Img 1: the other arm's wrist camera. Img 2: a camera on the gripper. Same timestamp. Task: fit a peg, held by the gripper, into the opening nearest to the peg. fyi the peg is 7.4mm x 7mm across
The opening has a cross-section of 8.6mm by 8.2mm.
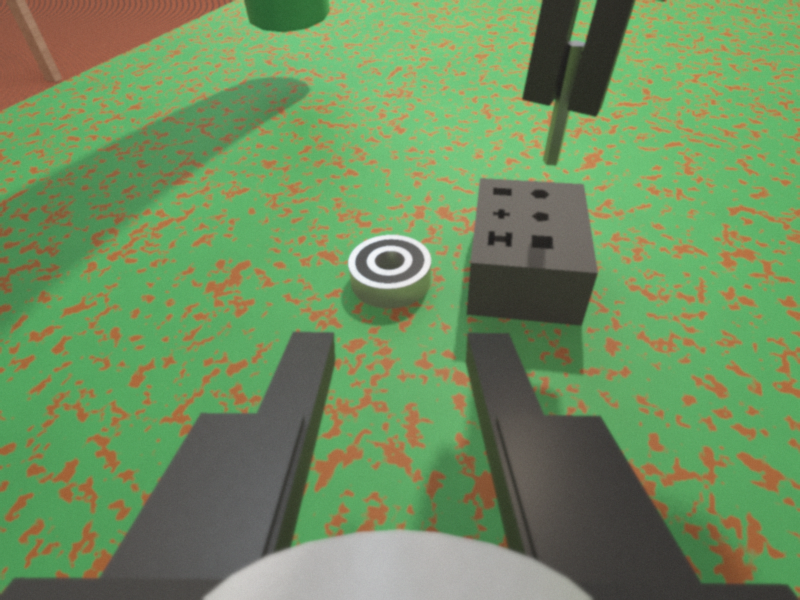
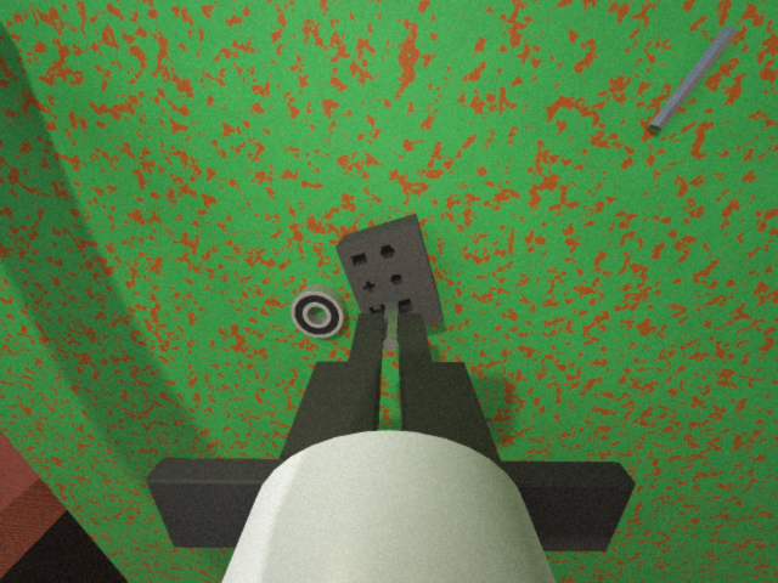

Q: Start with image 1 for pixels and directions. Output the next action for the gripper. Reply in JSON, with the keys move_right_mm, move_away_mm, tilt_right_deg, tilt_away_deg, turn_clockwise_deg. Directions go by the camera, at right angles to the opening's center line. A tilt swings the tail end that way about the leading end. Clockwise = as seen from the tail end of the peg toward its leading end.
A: {"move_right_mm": 0.2, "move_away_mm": -1.6, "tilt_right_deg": -2, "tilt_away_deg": -1, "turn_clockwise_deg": -17}
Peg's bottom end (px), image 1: (550, 162)
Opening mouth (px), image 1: (541, 216)
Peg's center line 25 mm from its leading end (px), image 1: (562, 109)
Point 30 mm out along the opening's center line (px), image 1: (551, 162)
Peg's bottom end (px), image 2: (393, 296)
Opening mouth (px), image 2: (396, 279)
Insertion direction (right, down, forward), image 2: [0.07, -0.41, 0.91]
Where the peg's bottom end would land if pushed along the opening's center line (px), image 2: (395, 277)
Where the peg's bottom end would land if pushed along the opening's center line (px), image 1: (541, 214)
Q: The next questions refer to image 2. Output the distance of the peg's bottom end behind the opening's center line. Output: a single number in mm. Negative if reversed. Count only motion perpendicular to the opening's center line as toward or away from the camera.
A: -1.5
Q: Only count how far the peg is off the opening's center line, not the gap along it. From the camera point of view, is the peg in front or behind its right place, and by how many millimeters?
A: In front, 1.5 mm
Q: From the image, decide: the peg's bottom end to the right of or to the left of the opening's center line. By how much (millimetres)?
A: 0.6 mm left
